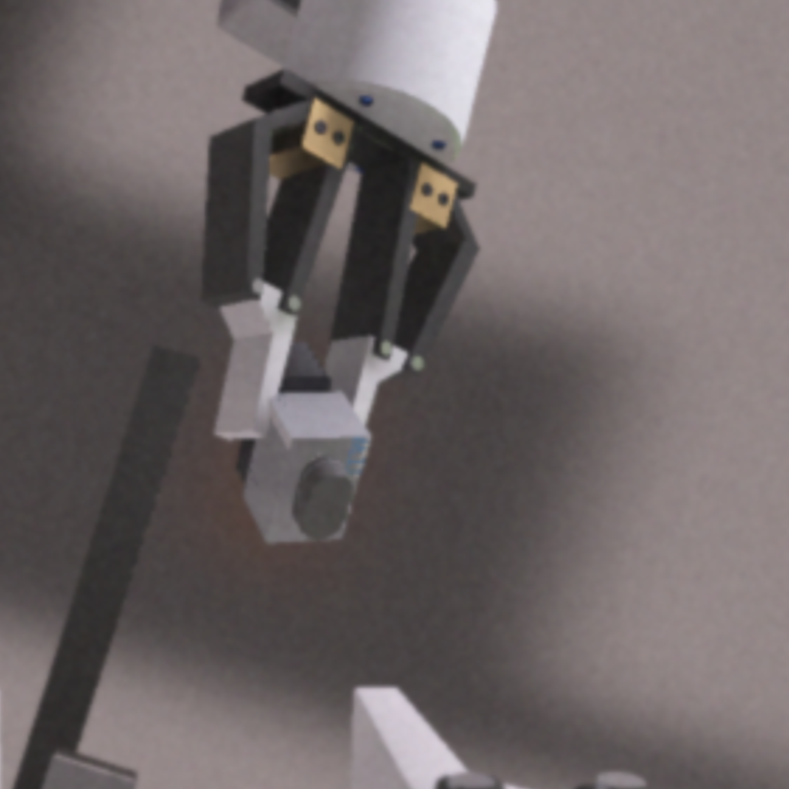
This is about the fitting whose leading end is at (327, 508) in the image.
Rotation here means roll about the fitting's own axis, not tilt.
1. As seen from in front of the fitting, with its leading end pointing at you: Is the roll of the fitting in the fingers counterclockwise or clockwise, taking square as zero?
counterclockwise
